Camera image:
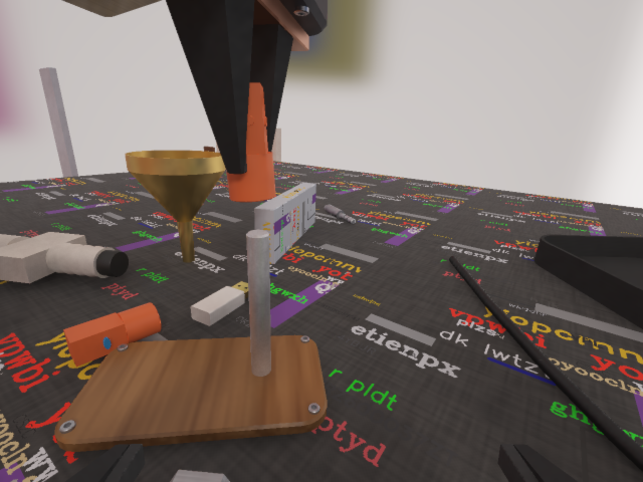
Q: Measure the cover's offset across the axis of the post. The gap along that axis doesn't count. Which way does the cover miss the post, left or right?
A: left
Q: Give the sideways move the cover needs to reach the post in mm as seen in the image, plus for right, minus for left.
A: +1.3 mm
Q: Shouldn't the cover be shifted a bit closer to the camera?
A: Yes
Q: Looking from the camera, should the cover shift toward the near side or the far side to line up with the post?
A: Near side
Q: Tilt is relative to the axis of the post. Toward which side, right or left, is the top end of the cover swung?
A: left
